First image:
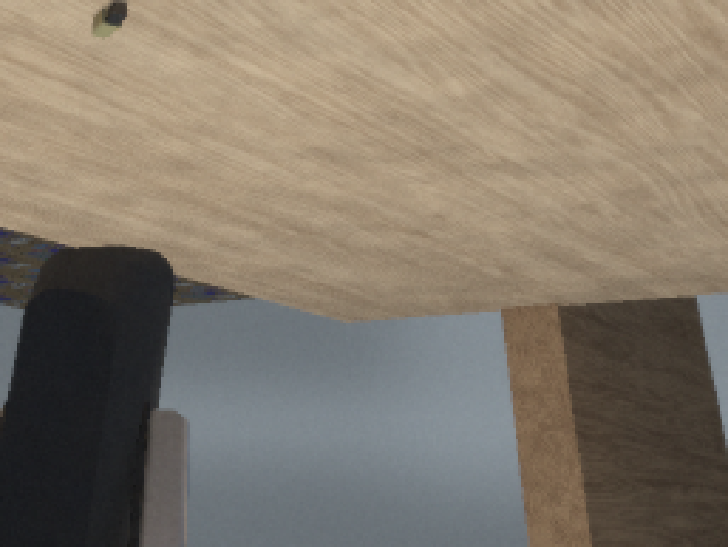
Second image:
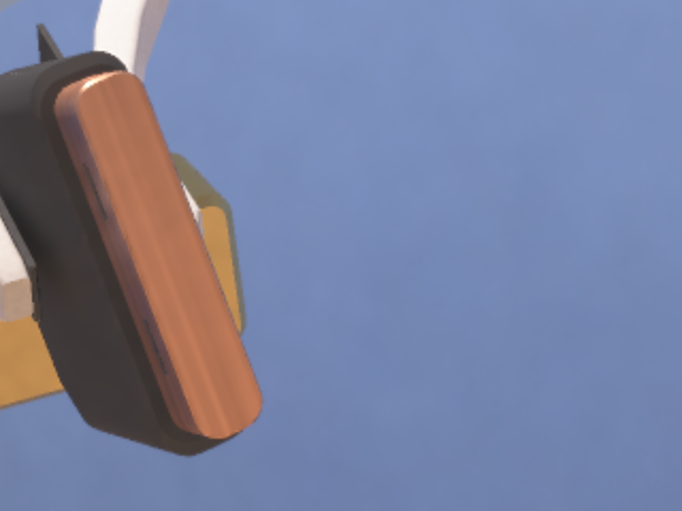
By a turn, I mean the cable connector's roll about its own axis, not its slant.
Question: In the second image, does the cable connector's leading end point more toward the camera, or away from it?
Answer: Toward

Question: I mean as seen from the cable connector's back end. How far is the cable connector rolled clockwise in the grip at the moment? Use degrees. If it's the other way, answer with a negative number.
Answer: 8

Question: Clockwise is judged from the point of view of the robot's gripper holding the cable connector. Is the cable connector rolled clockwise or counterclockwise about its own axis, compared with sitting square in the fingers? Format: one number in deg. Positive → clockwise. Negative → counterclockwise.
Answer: 8

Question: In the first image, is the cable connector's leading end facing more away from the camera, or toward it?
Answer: Away
